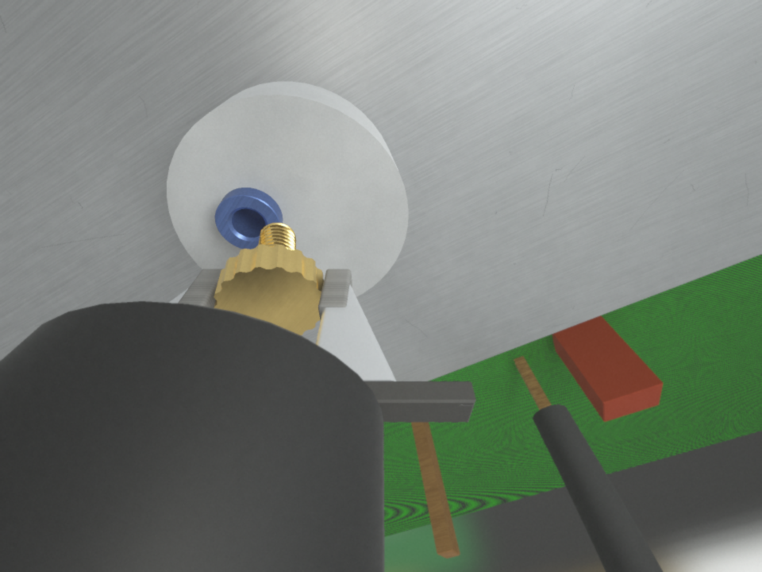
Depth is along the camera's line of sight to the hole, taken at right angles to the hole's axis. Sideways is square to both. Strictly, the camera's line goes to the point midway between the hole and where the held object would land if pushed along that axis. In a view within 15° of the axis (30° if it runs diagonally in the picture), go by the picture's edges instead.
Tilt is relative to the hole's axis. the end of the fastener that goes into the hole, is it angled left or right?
left
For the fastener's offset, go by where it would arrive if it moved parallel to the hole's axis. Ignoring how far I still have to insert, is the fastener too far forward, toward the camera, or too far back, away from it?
It's too far forward.
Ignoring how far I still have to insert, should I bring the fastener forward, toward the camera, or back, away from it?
I should bring it back.
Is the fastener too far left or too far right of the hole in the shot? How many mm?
Right, 14 mm
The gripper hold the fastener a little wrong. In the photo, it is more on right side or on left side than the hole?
Right side
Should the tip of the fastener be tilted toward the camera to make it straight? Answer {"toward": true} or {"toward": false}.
{"toward": false}
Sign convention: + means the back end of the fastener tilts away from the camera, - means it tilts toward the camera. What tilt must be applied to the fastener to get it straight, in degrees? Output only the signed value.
-2
